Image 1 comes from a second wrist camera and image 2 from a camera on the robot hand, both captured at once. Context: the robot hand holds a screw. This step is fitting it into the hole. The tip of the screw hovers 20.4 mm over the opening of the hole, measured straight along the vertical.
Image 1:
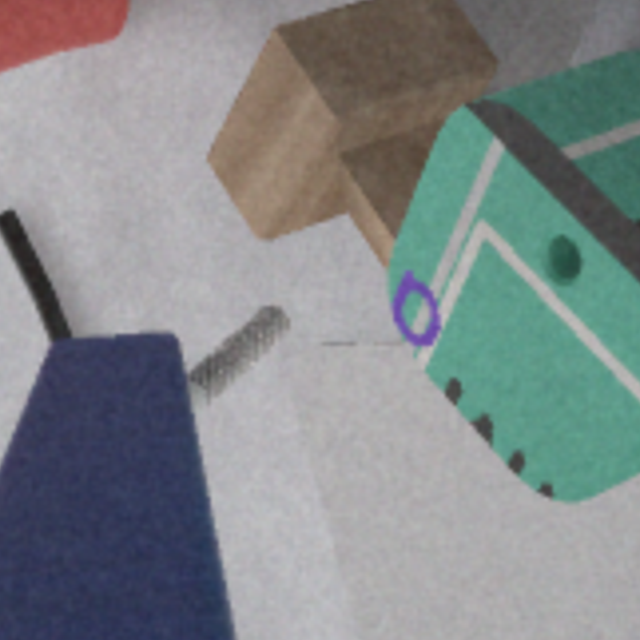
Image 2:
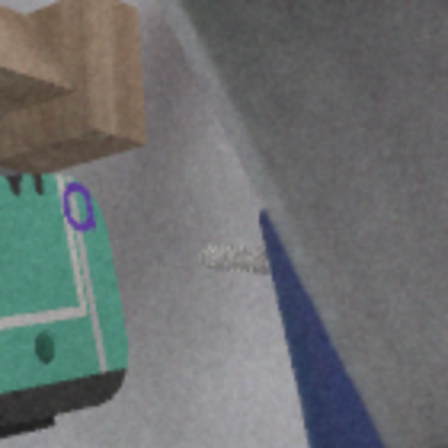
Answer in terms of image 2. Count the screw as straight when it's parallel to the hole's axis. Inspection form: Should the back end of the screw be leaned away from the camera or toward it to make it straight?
The back end should be leaned 22.8° away from the camera.

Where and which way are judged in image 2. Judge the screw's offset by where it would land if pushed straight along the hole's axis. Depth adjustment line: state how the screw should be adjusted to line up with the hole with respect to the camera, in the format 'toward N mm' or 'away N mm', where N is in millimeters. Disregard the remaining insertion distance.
toward 9.1 mm

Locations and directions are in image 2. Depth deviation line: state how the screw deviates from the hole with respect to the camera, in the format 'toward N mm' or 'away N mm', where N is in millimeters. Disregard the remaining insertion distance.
away 9.1 mm

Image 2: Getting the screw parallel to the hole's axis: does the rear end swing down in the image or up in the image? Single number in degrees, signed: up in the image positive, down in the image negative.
9.5
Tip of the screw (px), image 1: [275, 321]
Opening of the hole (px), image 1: [560, 259]
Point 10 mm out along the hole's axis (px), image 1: [467, 296]
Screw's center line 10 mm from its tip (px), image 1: [214, 375]
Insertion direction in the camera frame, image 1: [0.83, -0.34, 0.45]
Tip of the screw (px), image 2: [209, 256]
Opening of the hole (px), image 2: [47, 348]
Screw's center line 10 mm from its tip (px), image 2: [257, 260]
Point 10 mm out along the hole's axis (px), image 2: [109, 336]
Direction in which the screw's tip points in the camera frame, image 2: [-0.44, 0.14, 0.89]
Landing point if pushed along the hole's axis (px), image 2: [83, 285]
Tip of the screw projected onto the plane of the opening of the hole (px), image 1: [464, 248]
